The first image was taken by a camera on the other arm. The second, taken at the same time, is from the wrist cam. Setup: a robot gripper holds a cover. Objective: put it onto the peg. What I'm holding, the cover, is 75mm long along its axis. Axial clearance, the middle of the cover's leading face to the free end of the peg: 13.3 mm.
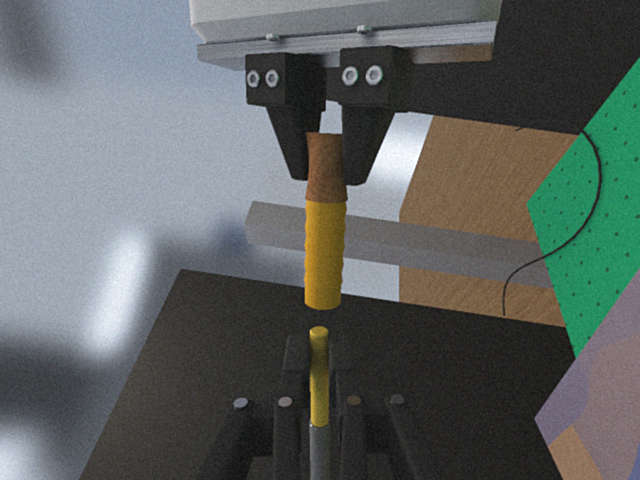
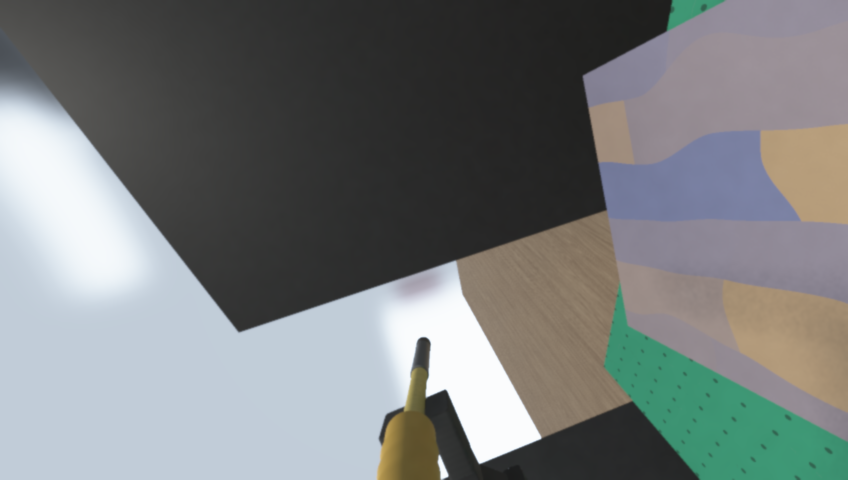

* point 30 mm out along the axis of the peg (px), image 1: (318, 270)
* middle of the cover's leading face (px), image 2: (410, 435)
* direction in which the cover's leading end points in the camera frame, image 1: [-0.04, 0.95, 0.31]
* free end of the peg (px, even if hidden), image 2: (412, 426)
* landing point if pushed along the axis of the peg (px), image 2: (413, 415)
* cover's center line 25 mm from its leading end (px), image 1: (324, 251)

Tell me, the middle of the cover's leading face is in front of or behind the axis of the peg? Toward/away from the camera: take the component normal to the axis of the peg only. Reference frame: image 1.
behind

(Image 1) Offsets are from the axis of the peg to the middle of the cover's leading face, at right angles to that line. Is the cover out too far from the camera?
Yes

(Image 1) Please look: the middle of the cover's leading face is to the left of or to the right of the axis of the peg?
right
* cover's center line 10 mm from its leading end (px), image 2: (409, 454)
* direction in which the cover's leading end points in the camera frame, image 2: [-0.02, 0.00, 1.00]

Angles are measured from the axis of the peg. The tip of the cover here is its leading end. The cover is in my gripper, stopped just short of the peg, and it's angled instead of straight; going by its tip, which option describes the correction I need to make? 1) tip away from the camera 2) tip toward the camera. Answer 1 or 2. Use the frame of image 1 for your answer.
2

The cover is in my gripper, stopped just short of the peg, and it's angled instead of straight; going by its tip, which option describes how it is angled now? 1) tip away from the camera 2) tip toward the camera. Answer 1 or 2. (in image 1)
1

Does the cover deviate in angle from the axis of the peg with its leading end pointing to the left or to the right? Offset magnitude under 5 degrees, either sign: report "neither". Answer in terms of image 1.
neither
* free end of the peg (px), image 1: (319, 330)
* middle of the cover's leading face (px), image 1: (322, 301)
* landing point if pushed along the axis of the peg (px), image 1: (322, 326)
